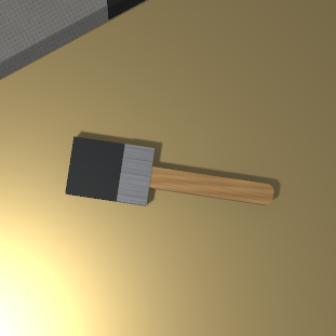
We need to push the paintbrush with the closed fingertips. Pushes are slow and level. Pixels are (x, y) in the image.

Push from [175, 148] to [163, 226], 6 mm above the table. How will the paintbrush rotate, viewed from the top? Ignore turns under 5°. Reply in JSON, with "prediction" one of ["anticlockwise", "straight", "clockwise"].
{"prediction": "clockwise"}
